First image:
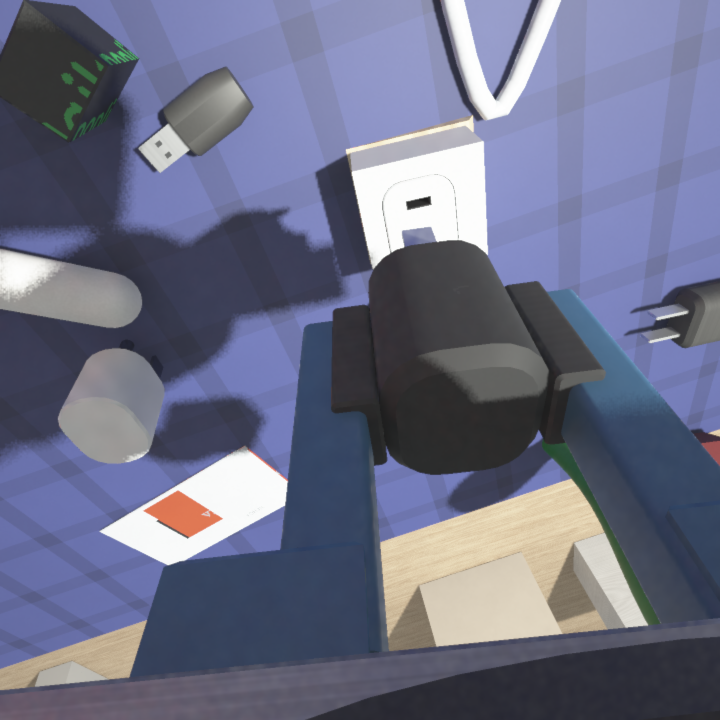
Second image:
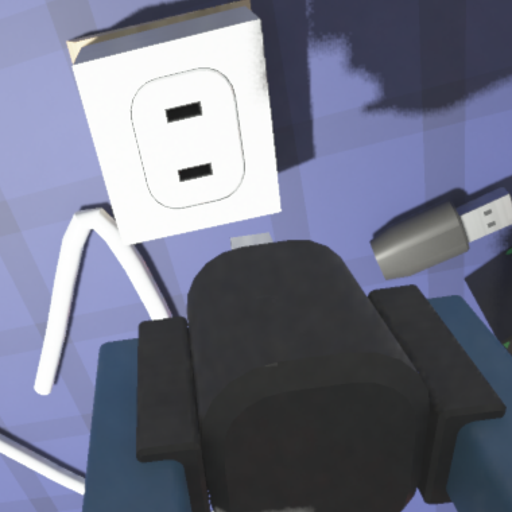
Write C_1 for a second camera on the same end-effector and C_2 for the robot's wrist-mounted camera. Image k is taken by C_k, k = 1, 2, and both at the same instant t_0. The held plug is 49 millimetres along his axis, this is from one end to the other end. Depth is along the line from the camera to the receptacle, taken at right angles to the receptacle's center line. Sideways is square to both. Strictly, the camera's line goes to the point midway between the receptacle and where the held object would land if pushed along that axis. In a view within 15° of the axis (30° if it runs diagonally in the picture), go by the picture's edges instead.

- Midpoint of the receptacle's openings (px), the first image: [421, 223]
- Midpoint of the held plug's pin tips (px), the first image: [417, 257]
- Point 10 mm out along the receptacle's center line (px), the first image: [426, 236]
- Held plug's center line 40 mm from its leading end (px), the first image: [453, 382]
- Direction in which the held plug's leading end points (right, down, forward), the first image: [-0.05, -0.66, 0.75]
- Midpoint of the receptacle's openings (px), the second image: [189, 143]
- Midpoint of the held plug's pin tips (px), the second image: [251, 274]
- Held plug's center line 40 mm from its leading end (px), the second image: [301, 419]
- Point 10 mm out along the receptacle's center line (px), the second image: [192, 157]
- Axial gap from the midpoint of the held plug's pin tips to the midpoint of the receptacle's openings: 43.8 mm
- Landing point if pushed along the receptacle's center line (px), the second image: [224, 184]
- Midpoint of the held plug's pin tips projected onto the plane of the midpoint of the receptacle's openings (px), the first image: [397, 193]

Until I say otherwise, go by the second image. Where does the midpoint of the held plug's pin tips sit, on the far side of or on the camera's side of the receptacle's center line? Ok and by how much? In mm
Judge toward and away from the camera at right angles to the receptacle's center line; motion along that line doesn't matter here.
Far side, 10.9 mm

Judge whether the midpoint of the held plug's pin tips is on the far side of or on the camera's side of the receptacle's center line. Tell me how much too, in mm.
Far side, 10.9 mm

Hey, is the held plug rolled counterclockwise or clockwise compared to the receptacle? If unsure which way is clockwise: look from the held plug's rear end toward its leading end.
Clockwise

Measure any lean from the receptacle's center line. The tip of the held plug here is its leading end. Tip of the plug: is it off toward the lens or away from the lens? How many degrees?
Away from the lens, 3°

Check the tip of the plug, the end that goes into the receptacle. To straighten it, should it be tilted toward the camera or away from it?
Toward the camera

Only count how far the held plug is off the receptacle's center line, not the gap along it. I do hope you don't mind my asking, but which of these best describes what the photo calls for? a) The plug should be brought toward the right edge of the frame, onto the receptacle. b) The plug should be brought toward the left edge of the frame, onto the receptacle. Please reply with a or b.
b

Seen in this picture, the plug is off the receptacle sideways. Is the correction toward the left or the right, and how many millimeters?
Toward the left, 5.2 mm
